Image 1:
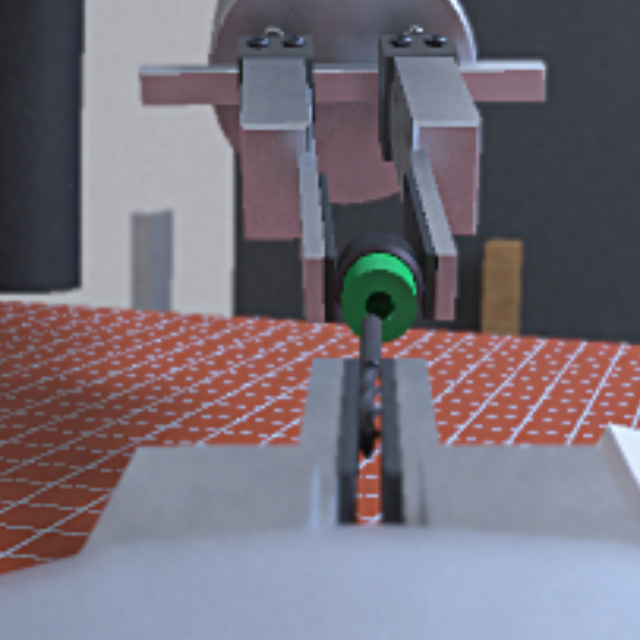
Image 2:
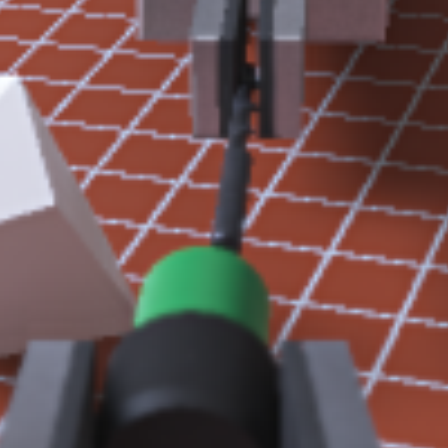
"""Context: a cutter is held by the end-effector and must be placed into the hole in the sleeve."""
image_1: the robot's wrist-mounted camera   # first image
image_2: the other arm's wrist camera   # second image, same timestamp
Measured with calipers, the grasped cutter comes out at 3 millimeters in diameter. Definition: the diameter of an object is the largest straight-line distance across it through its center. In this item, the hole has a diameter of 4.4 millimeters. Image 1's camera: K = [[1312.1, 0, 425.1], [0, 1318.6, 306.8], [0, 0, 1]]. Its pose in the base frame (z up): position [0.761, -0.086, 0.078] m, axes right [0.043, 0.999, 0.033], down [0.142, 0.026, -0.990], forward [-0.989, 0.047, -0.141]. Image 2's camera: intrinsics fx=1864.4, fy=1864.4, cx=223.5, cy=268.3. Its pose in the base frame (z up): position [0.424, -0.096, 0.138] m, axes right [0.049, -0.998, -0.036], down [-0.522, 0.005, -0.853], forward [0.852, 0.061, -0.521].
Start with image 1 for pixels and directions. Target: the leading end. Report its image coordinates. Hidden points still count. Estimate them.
(371, 324)
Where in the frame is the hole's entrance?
(379, 306)
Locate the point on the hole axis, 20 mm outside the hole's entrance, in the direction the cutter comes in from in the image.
(380, 338)
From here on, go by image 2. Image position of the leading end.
(225, 247)
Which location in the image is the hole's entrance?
(204, 305)
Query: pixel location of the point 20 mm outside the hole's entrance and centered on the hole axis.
(217, 208)
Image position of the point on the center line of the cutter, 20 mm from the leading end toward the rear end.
(237, 167)
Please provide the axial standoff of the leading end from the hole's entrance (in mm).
12
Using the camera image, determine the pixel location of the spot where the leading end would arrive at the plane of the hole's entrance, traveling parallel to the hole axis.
(219, 306)
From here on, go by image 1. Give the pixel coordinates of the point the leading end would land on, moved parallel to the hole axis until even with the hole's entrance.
(371, 307)
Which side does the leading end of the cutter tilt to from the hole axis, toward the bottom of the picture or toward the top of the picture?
Up
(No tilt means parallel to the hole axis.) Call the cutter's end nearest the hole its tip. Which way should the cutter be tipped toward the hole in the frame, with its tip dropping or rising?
dropping
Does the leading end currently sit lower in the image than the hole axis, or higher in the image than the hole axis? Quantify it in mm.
0 mm
